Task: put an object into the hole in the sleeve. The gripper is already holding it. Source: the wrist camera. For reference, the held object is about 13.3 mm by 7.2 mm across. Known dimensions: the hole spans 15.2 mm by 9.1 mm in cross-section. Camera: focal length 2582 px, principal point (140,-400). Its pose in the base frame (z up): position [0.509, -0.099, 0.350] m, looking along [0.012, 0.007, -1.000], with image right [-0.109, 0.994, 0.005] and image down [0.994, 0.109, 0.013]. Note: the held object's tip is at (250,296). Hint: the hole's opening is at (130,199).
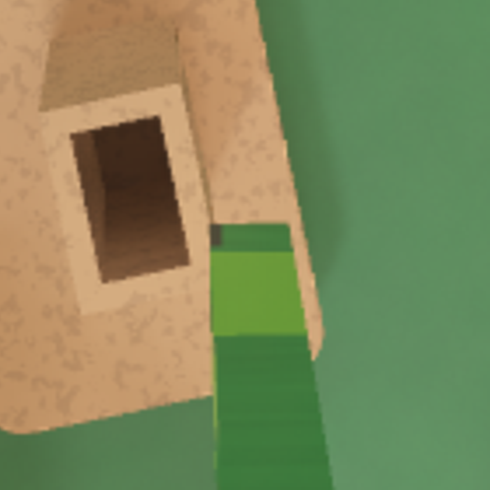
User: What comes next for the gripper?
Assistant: Turn the object 10.9° anticlockwise, as seen from its rear end. Move the object 10.7 mm to the left and 3.4 mm toward the top of the picture. Then guide it straight in.
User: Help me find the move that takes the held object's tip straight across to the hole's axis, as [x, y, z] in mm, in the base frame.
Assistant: [-2.2, -11.0, 0.0]
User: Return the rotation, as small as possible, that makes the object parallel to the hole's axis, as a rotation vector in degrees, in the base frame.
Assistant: [-1, 0, 0]
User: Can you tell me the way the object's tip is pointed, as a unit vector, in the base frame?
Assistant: [0.00, 0.02, -1.00]
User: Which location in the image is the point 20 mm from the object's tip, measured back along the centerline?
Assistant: (257,366)
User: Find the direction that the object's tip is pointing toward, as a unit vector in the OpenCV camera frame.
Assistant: [0.01, -0.01, 1.00]
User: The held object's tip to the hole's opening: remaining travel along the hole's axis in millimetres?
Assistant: Hard to tell from nearly end-on: about 6 to 33 mm. A side view would settle it.
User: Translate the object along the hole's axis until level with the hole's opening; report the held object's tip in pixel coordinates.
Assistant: (239,233)
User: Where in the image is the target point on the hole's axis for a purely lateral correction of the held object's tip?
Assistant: (131,259)
